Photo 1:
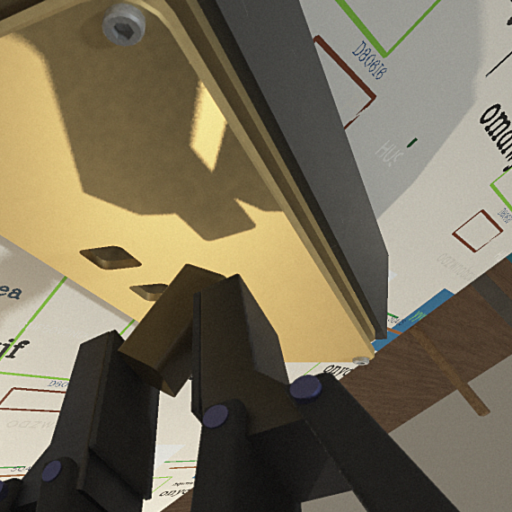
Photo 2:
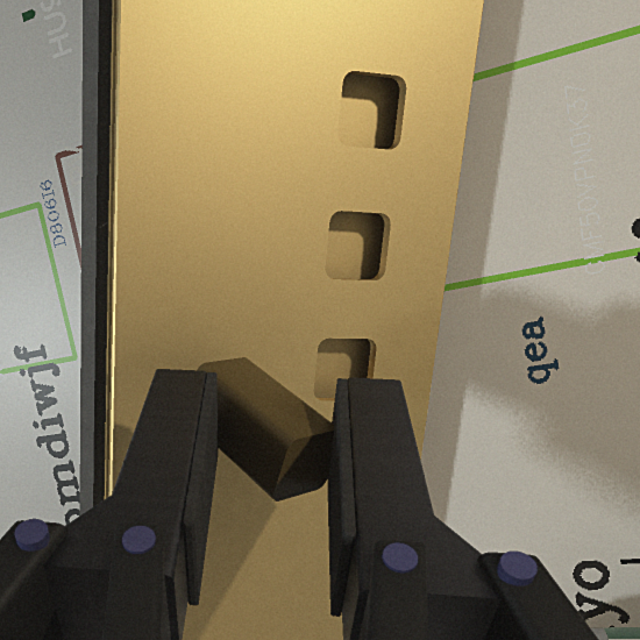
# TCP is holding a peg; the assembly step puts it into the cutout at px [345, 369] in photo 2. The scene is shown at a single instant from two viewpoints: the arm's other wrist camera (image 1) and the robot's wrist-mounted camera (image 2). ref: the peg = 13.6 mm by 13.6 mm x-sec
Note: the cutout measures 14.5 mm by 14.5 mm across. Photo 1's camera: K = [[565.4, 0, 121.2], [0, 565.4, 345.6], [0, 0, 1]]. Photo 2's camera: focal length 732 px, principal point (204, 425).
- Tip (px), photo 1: (212, 286)
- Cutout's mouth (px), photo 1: (110, 258)
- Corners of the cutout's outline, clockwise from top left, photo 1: (75, 250), (118, 244), (145, 266), (103, 270)
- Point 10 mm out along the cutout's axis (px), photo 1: (105, 291)
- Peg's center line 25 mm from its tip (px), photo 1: (153, 365)
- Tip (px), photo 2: (218, 389)
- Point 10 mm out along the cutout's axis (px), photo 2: (364, 379)
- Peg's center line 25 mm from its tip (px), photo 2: (298, 456)
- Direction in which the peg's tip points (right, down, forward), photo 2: [-0.57, -0.52, 0.64]
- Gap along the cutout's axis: 12.0 mm
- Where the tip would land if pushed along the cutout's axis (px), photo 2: (204, 376)
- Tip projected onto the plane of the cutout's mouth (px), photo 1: (217, 242)
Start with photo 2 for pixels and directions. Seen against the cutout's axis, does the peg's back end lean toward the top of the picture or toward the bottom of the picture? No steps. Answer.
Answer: Down
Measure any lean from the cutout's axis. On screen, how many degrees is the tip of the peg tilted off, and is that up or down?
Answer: 19°, up
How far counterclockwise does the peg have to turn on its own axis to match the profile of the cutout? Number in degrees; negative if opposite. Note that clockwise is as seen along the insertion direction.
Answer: 1
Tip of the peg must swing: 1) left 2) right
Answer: 2
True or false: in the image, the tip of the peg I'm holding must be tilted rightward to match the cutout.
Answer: True
